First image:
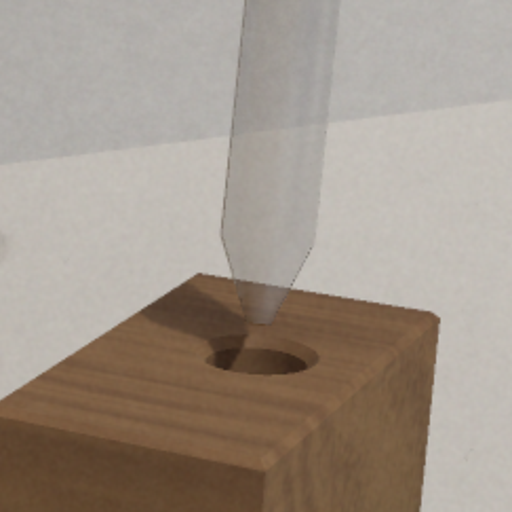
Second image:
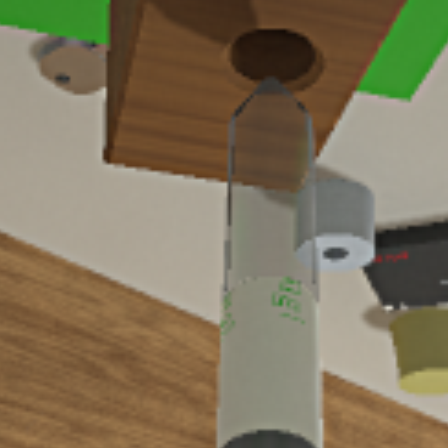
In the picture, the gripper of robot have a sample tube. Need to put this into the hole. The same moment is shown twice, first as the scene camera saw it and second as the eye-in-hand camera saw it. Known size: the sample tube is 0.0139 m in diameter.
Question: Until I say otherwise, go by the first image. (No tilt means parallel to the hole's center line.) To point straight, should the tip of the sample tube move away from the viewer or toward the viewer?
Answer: away

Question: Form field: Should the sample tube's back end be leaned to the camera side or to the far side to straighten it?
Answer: The back end should be leaned 22° to the camera side.

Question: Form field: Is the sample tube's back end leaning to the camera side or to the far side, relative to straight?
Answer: The back end leans 22° to the far side.

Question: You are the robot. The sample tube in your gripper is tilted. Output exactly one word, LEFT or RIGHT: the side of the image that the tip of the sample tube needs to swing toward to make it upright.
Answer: RIGHT

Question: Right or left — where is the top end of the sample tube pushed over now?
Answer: It is pushed over to the right.

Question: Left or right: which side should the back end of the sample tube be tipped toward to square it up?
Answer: Left
